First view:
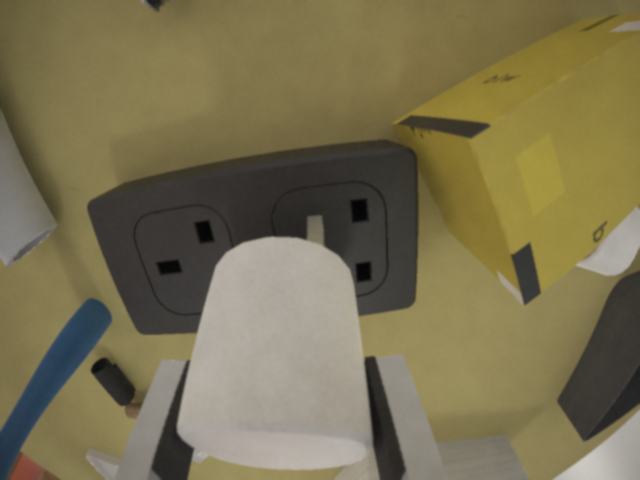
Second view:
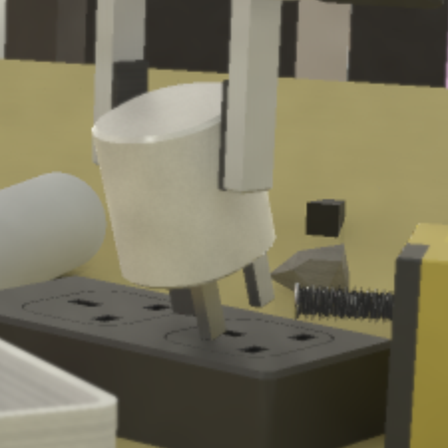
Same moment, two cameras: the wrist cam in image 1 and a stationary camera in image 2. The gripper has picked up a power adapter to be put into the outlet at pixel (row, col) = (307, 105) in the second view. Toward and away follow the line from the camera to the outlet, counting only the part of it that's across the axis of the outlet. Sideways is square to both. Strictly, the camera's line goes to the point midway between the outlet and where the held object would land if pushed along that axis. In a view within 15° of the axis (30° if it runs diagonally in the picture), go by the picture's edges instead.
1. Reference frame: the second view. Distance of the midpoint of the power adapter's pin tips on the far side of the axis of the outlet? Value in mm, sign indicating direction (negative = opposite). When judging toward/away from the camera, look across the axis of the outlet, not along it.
-21.6

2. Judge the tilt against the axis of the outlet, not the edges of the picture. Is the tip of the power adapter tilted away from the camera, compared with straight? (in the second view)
Yes

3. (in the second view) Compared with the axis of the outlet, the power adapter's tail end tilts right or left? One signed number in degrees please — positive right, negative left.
-12.6

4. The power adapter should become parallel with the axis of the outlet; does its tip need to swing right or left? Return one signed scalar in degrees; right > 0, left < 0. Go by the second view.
-12.6

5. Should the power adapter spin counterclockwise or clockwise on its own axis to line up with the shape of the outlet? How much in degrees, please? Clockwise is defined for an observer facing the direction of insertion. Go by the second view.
counterclockwise, 0.6°

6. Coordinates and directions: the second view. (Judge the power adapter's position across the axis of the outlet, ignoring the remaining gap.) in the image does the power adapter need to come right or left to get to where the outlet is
left

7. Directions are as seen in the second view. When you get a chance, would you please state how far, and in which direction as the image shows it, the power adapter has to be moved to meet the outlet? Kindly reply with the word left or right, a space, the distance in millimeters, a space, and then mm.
left 28.7 mm
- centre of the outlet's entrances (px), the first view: [187, 265]
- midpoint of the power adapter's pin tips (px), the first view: [288, 254]
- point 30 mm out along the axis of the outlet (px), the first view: [154, 319]
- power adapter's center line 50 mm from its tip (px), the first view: [280, 414]
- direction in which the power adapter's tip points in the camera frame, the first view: [-0.03, -0.64, 0.77]
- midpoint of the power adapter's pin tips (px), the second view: [210, 315]
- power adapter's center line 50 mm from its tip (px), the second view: [177, 142]
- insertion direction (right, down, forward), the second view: [-0.07, 0.97, 0.23]
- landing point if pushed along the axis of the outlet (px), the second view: [210, 328]
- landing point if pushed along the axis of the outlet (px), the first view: [289, 250]
